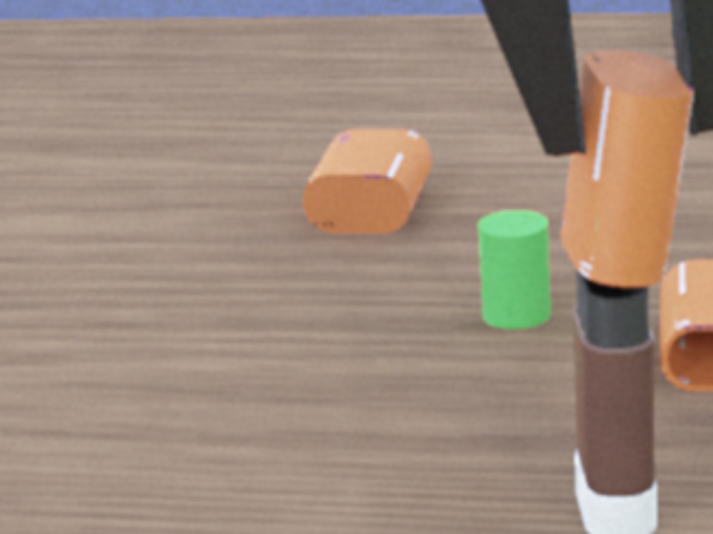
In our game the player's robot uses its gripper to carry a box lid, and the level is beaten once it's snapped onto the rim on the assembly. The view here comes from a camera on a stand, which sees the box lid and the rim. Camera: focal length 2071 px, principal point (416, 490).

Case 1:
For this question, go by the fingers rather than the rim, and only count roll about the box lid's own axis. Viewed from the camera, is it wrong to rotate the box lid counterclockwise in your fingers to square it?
Yes

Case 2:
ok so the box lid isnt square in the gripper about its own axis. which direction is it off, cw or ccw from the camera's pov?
ccw

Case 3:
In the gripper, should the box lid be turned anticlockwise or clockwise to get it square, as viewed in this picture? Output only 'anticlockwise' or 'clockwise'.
clockwise

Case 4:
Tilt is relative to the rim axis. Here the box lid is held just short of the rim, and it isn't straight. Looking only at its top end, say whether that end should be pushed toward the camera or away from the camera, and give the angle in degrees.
Toward the camera, 2°

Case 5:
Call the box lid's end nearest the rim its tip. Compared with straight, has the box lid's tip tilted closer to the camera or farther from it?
Closer to the camera.

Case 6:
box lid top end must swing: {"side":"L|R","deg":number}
{"side":"L","deg":8}

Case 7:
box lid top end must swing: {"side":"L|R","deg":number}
{"side":"L","deg":8}

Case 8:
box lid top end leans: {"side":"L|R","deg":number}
{"side":"R","deg":8}

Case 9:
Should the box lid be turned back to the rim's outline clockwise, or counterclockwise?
clockwise
